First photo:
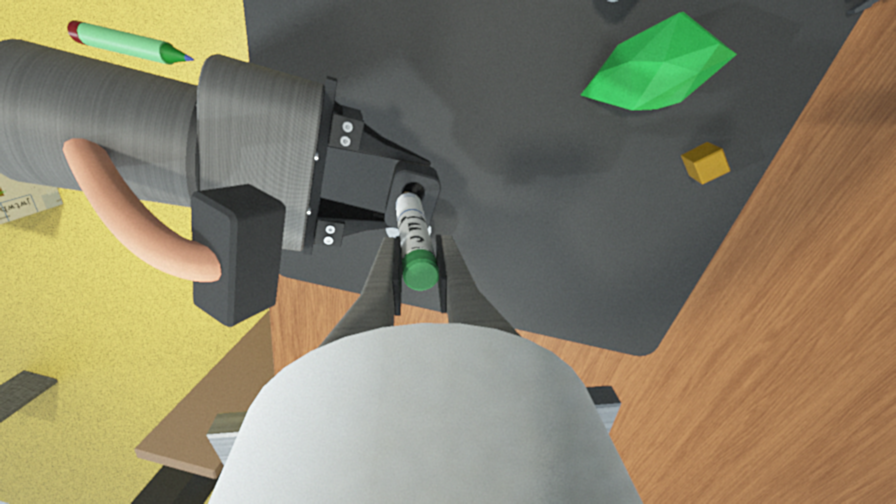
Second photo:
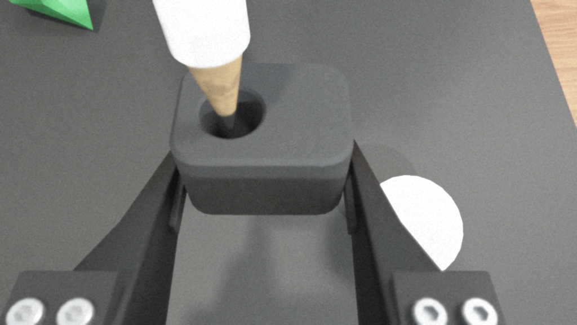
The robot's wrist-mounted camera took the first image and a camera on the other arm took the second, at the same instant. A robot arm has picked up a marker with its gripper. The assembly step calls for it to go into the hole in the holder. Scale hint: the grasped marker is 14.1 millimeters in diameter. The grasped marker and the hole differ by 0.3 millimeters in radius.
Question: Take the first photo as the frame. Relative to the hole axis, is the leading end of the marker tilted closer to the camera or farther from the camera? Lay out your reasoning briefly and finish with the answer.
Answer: If it were straight, the marker would be seen about 20° from end-on
It's seen about 18° from end-on
Its back end leans 20 - 18 = 2° closer to the camera, so its leading end points farther from the camera
Final answer: Farther

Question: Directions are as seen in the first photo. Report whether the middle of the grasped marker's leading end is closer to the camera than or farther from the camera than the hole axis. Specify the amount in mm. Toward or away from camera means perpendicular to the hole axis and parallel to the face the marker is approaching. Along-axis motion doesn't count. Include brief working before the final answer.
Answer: The first photo: leading end at [406, 192], hole at [413, 193]
The second photo: leading end at [230, 126], hole at [230, 110]
Let g be the gap along the axis, d the offset away from the first photo's camera, and s the offset to the right in the first photo
s ≈ -4.5 mm
In the first photo it looks -1.2 mm out along the axis: 0.35 g + 0.94 d + 0.03 s = -1.2
In the second photo it looks -3.3 mm out along the axis: 0.65 g + 0.09 d + 0.76 s = -3.3
Solving: g = 0.4 mm, d = -1.3 mm
Final answer: 1.3 mm closer

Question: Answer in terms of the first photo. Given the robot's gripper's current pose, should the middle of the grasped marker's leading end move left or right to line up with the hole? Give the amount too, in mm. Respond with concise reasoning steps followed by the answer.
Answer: Leading end at [406, 192], hole at [413, 193]
Gap along the axis ≈ 0.4 mm
Pushed straight in, it lands at [406, 191]
Its miss has a component of 7.2 px left
Scale that way ≈ 1.59 px/mm
Offset = 7.2 / 1.59 = 4.5 mm
Final answer: 4.5 mm right

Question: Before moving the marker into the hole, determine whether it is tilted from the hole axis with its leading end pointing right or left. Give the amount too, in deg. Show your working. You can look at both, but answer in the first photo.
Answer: Leading end at [406, 192]
50 mm back along its center line: [411, 222]
If it were straight, that would be at [408, 226]
The difference has a component of 4.1 px right
At about 1.98 px/mm, that's 4.1 / 1.98 = 2.1 mm
Its back end leans asin(2.1 / 50) = 2° that way, so its leading end points left
Final answer: 2° left
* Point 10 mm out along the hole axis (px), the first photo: [414, 199]
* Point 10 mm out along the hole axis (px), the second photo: [225, 79]
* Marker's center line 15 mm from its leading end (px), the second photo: [218, 75]
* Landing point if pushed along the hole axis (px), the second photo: [230, 127]
